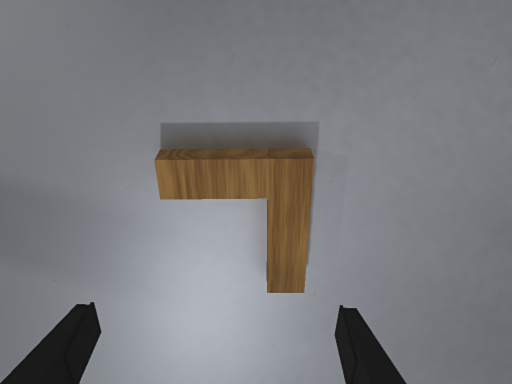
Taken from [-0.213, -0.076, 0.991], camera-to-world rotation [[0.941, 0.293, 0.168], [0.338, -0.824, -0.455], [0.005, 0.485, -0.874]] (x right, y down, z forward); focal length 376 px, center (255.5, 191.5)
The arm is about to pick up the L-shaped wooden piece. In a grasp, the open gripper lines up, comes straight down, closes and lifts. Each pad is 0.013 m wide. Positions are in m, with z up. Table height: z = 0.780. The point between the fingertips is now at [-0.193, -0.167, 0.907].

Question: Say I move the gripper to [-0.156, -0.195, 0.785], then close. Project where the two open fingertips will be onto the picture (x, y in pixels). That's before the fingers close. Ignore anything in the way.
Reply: [217, 213] and [333, 215]

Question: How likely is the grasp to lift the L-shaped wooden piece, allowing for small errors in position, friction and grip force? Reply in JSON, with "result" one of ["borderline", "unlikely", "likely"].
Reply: {"result": "likely"}

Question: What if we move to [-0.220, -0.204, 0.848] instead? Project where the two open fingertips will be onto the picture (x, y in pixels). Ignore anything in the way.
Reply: [74, 260] and [230, 262]

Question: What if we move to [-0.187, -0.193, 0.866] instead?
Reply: [134, 289] and [303, 291]

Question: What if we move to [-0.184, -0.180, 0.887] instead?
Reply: [135, 307] and [332, 309]
